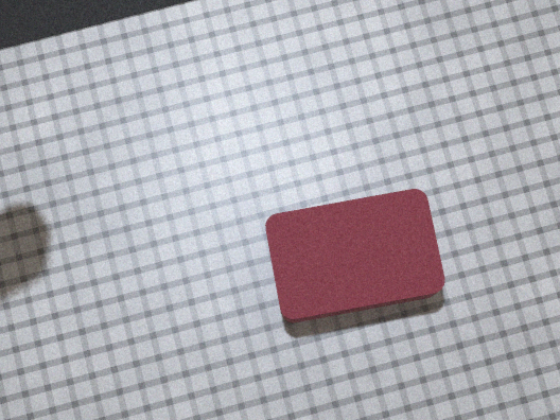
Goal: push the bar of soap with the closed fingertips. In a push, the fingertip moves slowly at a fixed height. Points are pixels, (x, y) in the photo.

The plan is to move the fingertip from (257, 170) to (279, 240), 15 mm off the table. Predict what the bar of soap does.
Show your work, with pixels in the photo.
In the photo, it goes mostly down.
The center of mass is at (353, 256).
The push's line passes left of the center of mass.
Pushing down, left of the center of mass, turns it counterclockwise.
Answer: It slides, and turns counterclockwise by about 15° (seen from above).
